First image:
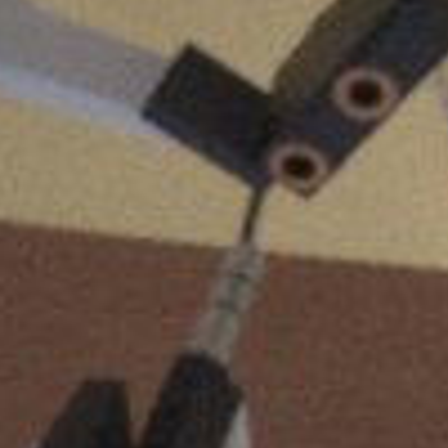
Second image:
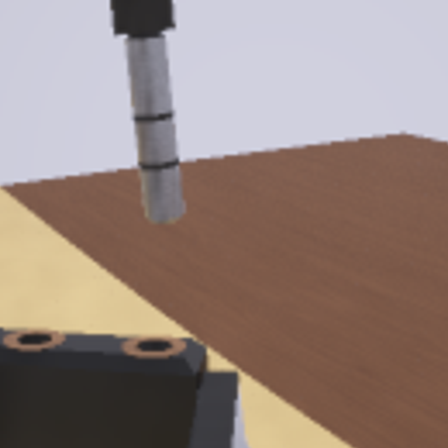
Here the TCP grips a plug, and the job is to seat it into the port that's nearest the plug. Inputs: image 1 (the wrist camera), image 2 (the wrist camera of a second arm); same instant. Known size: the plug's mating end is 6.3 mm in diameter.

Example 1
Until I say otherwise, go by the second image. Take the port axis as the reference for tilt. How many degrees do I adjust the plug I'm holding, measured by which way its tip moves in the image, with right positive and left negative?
-6°

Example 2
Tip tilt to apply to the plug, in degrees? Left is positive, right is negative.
+6°

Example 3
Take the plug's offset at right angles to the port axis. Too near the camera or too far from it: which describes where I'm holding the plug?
Too near the camera.

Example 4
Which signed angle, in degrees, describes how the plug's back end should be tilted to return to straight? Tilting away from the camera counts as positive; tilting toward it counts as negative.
+7°

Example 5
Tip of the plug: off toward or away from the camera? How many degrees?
Away, 7°

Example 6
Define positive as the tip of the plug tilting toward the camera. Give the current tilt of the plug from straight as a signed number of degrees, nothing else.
-7

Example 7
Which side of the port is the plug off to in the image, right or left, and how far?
Right, 3 mm
